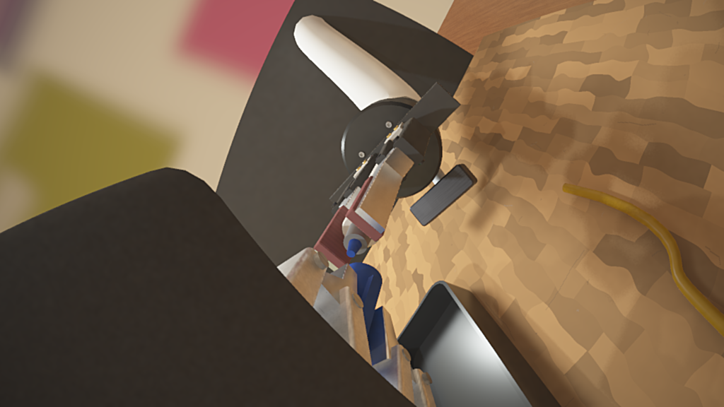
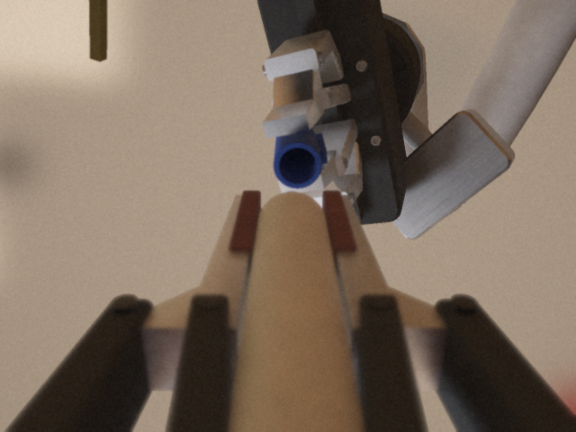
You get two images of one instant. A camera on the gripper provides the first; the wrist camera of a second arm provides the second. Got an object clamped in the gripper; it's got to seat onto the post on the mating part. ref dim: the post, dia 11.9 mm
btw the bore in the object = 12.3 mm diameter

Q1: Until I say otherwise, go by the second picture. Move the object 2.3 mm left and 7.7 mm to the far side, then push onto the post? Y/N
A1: Yes. It's already straight, so go ahead.
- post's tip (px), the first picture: (350, 253)
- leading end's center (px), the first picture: (362, 278)
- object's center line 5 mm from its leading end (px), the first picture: (359, 286)
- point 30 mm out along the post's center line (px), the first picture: (327, 304)
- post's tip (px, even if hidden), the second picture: (291, 199)
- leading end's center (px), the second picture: (297, 166)
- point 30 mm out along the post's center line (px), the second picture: (290, 170)
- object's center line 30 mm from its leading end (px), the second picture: (296, 143)
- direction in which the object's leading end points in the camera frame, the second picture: [0.00, 0.39, -0.92]
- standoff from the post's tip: 9.9 mm
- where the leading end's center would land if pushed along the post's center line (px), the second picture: (298, 175)
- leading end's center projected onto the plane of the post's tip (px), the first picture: (368, 262)
